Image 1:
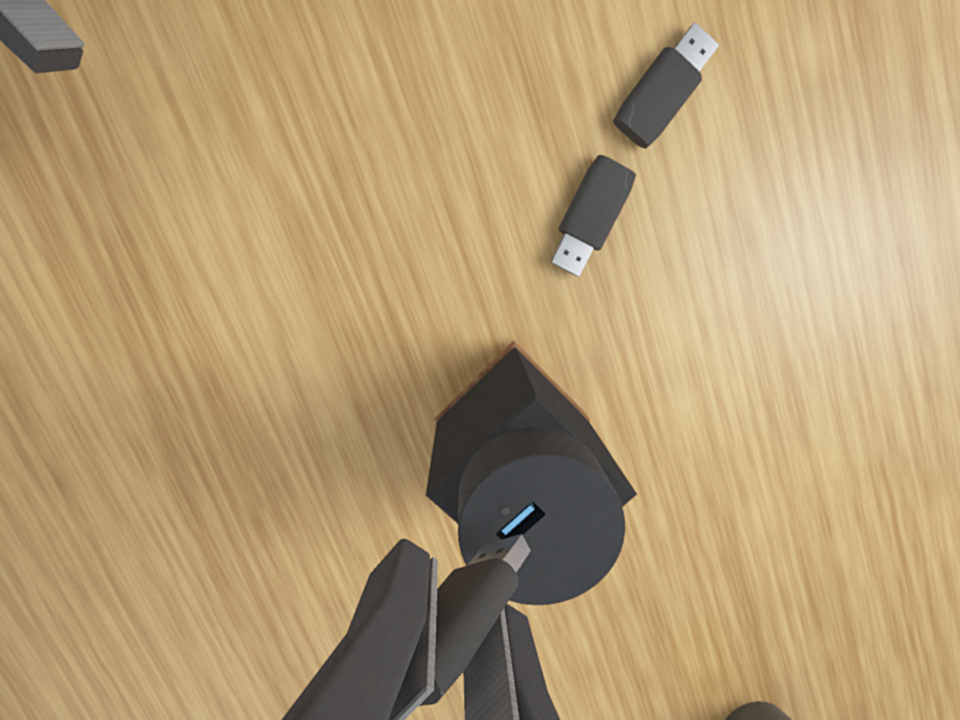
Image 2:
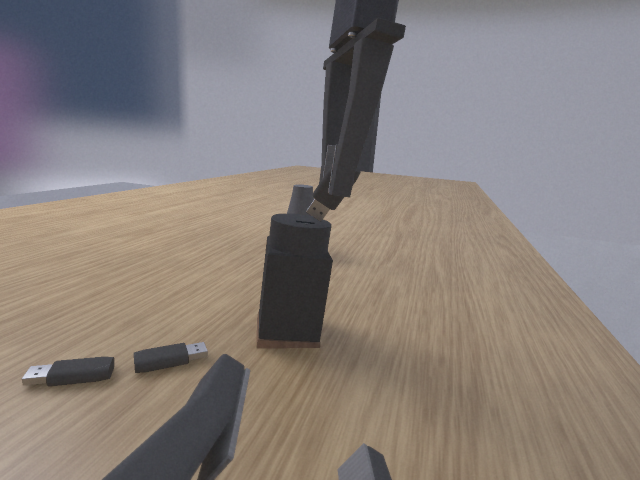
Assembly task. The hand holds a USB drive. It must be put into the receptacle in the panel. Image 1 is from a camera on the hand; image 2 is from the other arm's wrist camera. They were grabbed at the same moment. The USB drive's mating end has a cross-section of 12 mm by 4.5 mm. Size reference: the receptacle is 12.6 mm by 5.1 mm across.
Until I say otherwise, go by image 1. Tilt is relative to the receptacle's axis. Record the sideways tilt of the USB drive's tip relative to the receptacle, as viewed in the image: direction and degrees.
Right, 28.7°
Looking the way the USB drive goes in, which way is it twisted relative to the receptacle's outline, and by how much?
Clockwise, 12.4°
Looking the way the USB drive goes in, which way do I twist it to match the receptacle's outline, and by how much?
Counterclockwise, 12.4°
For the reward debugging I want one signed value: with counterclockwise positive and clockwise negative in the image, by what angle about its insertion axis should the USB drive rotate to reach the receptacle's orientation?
12.4°
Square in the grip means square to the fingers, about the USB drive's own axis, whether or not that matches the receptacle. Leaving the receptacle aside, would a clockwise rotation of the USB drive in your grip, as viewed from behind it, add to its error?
Yes
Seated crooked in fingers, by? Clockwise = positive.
+13.7°
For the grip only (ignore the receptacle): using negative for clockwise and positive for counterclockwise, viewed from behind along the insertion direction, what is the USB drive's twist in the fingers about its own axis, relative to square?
-13.7°
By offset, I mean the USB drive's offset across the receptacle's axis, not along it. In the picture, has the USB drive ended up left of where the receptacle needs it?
Yes
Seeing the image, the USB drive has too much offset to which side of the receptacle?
The left
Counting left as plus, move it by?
-4.3 mm
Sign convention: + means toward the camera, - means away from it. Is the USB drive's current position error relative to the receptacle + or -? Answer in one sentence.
The error is -.
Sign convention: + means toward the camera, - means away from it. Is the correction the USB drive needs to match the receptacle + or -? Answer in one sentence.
The correction is +.
